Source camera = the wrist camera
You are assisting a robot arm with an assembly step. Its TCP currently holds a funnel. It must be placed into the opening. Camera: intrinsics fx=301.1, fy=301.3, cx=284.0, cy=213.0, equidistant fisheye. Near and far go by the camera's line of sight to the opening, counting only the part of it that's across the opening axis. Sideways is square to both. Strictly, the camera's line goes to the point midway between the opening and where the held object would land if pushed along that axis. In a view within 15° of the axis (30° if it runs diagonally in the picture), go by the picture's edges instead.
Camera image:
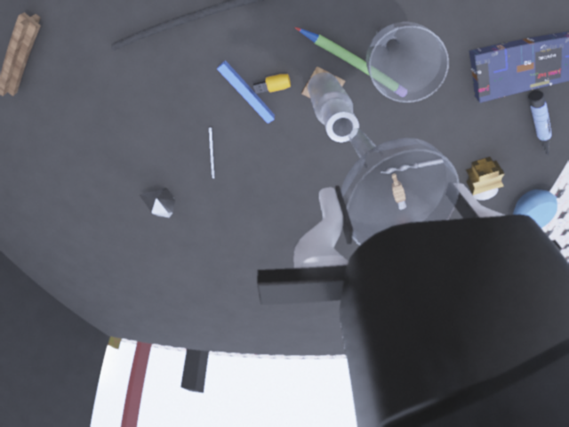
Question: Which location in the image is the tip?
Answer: [355, 134]
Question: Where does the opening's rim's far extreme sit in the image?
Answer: [346, 135]
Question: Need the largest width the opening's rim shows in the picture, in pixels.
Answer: 22
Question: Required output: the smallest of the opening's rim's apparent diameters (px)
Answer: 19
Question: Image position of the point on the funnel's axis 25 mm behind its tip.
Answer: [368, 152]
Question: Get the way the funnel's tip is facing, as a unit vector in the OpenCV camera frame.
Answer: [-0.08, -0.60, 0.80]
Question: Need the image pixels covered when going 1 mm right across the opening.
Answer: 1.6
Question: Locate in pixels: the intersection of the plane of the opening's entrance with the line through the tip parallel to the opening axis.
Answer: [351, 128]
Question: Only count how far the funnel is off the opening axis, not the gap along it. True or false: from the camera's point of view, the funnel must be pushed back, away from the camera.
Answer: False
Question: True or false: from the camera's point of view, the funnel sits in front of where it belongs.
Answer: False
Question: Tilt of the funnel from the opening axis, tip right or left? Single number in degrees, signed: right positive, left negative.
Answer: -5
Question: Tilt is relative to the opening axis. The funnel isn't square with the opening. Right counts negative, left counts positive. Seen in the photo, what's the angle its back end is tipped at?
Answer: -5°
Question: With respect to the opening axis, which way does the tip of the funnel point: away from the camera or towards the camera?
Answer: away
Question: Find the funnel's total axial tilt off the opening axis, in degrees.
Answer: 5
